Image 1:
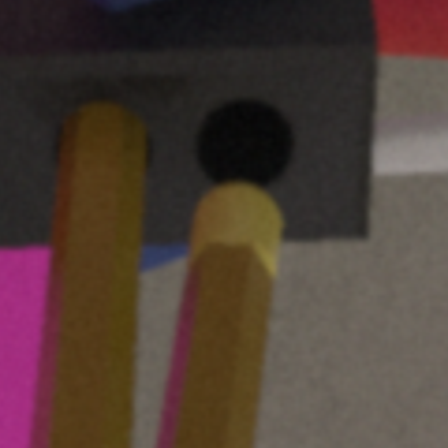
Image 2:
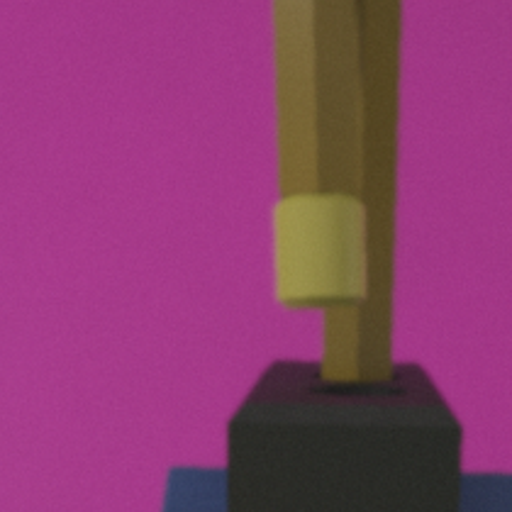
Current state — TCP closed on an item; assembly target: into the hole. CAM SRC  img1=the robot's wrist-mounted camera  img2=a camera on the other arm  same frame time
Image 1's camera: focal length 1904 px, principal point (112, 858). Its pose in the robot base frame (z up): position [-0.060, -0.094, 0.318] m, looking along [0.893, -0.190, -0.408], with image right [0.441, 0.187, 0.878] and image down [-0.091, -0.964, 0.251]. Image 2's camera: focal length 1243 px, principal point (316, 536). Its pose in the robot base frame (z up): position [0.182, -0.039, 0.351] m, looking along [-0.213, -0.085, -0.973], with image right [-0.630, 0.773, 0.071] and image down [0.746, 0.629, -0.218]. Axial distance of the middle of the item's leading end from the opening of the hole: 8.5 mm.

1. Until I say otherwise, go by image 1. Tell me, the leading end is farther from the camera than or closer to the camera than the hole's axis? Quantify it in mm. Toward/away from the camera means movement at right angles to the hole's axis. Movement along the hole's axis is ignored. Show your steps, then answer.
Image 1: leading end at (238, 219), hole at (244, 146)
Image 2: leading end at (321, 308), hole at (357, 390)
Let g be the gap along the axis, d the offset away from image 1's camera, and s the offset to the right in image 1
s ≈ -0.9 mm
In image 1 it looks 7.3 mm out along the axis: 0.45 g + 0.89 d = 7.3
In image 2 it looks 8.5 mm out along the axis: 0.99 g - 0.11 s = 8.5
Solving: g = 8.5 mm, d = 3.9 mm
=> Farther, 3.9 mm

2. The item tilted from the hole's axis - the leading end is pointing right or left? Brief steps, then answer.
Leading end at (238, 219)
30 mm back along its center line: (213, 386)
If it were straight, that would be at (242, 374)
The difference has a component of 29.2 px left
At about 10.3 px/mm, that's 29.2 / 10.3 = 2.8 mm
Its back end leans asin(2.8 / 30) = 5° that way, so its leading end points right
=> Right

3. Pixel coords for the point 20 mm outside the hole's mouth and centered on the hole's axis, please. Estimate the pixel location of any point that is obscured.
(247, 239)

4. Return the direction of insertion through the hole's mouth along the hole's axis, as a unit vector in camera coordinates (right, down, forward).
[0.03, -0.73, 0.68]

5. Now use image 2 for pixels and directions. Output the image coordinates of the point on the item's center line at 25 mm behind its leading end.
(315, 60)

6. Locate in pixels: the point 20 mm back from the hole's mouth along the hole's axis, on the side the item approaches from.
(362, 195)

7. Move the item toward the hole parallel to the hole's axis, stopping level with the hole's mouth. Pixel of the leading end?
(320, 389)

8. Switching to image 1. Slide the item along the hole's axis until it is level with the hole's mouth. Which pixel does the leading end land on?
(237, 180)
